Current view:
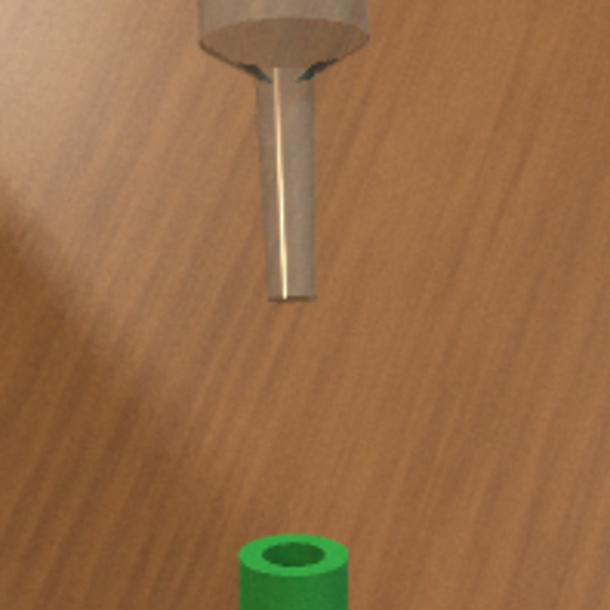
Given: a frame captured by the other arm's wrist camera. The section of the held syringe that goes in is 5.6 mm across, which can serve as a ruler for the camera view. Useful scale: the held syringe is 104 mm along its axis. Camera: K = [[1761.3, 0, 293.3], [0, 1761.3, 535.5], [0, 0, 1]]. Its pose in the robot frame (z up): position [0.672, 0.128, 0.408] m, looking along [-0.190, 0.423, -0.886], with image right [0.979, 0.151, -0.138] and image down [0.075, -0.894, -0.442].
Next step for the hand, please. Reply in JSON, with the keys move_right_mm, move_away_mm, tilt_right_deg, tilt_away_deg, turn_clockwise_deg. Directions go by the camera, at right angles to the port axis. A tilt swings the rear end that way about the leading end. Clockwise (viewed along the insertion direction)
{"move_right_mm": 0.2, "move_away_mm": -4.7, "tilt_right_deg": 2, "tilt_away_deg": -22, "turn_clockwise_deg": 0}
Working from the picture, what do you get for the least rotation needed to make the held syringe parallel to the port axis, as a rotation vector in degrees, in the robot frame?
[21, 5, -4]
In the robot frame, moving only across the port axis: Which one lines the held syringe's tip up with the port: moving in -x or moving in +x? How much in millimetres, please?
+x, 1.1 mm
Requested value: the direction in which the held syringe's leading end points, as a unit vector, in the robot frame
[0.11, -0.89, -0.44]
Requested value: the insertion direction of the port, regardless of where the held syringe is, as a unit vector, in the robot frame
[0.00, -0.67, -0.74]
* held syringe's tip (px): (292, 299)
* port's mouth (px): (293, 554)
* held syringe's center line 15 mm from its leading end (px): (286, 136)
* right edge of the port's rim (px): (325, 554)
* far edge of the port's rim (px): (293, 542)
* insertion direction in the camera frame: [0.00, 0.93, 0.37]
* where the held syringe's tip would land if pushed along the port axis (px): (292, 536)
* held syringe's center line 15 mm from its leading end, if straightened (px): (292, 133)
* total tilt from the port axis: 21.9°
